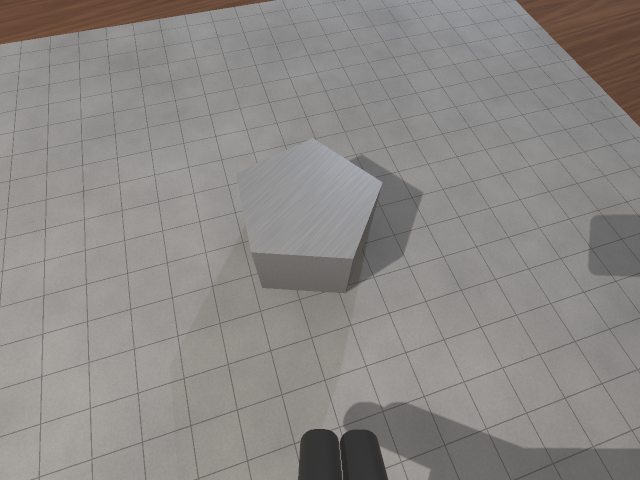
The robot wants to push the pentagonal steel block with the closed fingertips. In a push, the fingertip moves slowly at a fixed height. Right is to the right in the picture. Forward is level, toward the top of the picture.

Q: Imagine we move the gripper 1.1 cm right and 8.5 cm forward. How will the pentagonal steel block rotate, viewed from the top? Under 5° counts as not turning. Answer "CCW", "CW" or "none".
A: CCW
